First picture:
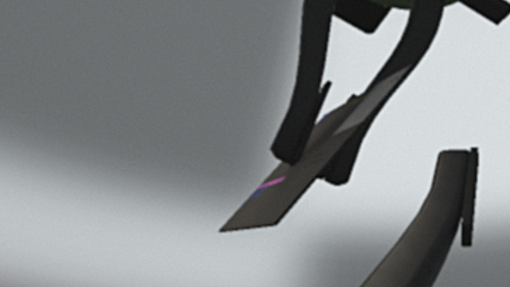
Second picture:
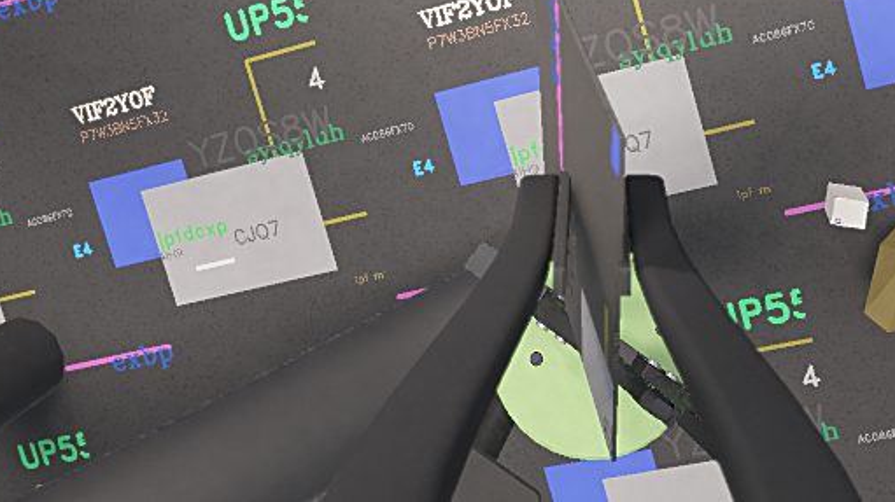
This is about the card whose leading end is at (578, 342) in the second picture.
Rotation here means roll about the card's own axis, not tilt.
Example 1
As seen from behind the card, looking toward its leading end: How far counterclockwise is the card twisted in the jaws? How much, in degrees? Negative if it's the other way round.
16
